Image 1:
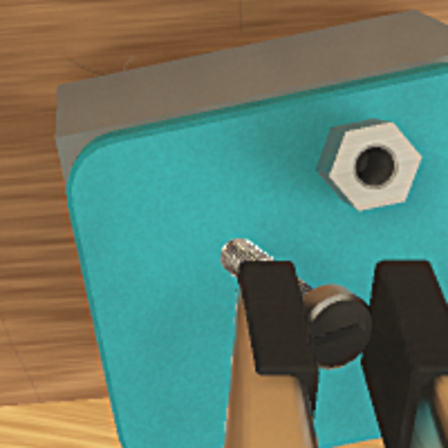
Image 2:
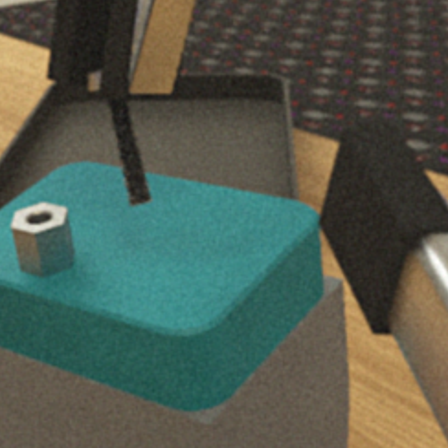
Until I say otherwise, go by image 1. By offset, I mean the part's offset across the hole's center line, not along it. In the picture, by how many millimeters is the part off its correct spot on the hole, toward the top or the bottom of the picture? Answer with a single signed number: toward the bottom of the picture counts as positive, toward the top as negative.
+13.9 mm

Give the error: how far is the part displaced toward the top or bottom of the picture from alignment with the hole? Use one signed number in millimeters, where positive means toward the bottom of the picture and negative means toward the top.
+13.9 mm

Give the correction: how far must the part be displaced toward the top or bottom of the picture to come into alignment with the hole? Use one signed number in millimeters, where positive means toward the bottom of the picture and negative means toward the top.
-13.9 mm

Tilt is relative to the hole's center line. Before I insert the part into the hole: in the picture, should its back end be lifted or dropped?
Lifted

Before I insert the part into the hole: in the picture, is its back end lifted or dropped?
Dropped

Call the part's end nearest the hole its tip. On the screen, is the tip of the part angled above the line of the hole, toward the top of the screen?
Yes

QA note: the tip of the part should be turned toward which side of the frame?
Right

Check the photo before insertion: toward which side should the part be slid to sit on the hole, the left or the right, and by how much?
The right, 23.0 mm

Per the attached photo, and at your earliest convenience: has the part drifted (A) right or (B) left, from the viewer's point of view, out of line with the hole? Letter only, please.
B

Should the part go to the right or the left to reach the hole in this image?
The right
